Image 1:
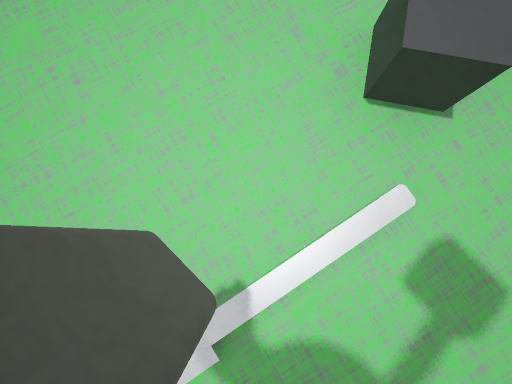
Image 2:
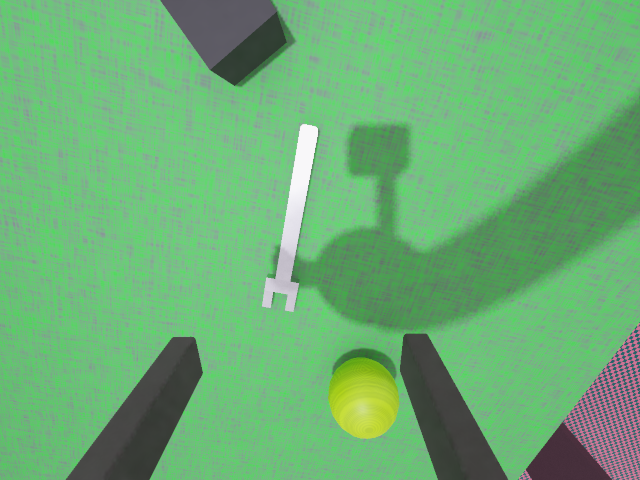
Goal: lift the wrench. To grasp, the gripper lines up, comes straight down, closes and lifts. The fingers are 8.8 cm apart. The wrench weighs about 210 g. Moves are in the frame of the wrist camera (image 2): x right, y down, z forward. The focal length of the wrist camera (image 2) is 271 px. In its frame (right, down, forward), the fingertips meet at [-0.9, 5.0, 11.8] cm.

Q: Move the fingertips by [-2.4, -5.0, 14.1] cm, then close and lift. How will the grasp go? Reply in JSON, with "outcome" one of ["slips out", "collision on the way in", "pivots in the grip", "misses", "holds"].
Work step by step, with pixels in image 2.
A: Open fingertips: [240, 240] and [332, 239]
Their height above the table: 0.5 cm
Way in: clear.
The fingers overlap it by 0.4 cm from their tips.
Width at the pads: 1.8 cm
Once gripped, the pads press on it head-on.
Weight: about 210 g
Center of mass: [290, 235], 0.4 cm horizontally from the middle of where it's gripped
The pads can hold that.
Answer: {"outcome": "holds"}

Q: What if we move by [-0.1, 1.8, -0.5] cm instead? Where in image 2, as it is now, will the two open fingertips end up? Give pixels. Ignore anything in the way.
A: [192, 404] and [401, 401]

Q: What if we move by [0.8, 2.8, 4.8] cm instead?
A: [247, 369] and [390, 367]

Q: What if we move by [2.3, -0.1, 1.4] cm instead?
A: [259, 342] and [439, 339]

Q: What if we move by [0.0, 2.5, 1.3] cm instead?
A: [211, 395] and [393, 393]

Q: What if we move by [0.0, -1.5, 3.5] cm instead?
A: [227, 302] and [382, 300]

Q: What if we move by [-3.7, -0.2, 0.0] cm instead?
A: [115, 352] and [316, 349]

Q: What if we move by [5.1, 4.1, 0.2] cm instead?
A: [315, 445] and [514, 443]

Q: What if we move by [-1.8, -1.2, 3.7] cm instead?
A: [197, 308] and [350, 305]
